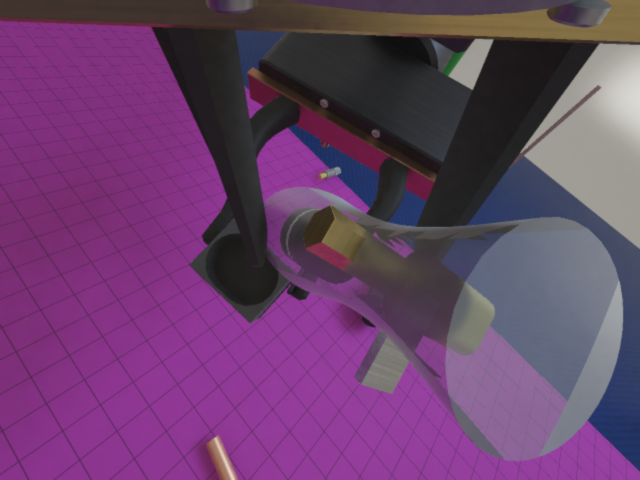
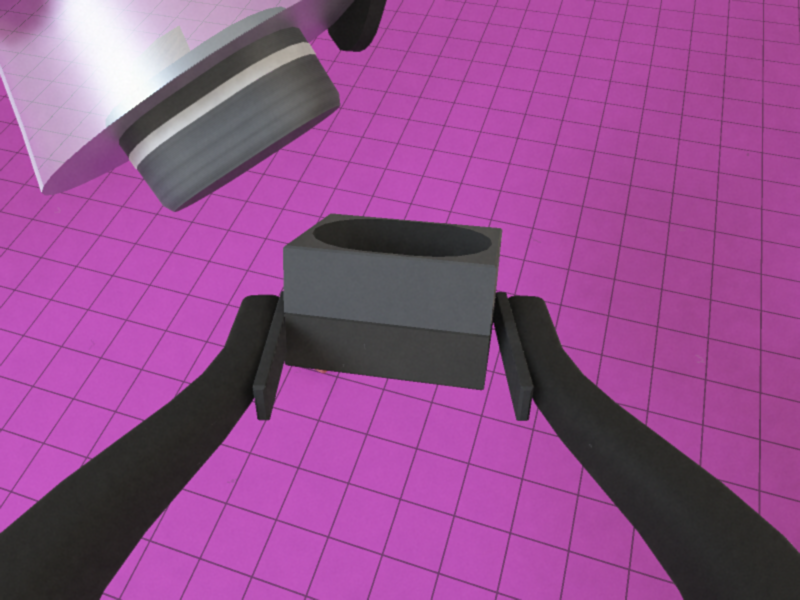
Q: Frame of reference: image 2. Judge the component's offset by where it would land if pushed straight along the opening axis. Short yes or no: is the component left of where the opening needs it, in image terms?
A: Yes
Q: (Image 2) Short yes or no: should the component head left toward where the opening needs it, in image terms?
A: No
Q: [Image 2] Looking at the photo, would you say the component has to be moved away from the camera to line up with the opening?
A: Yes
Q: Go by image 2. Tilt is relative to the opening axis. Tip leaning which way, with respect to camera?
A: Toward the camera.
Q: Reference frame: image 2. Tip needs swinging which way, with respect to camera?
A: Away from the camera.
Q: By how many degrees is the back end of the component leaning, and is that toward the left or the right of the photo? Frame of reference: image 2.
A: 34°, toward the left.
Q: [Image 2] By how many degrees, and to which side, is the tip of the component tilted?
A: 34° to the right
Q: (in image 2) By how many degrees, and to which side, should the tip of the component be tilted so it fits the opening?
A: 34° to the left
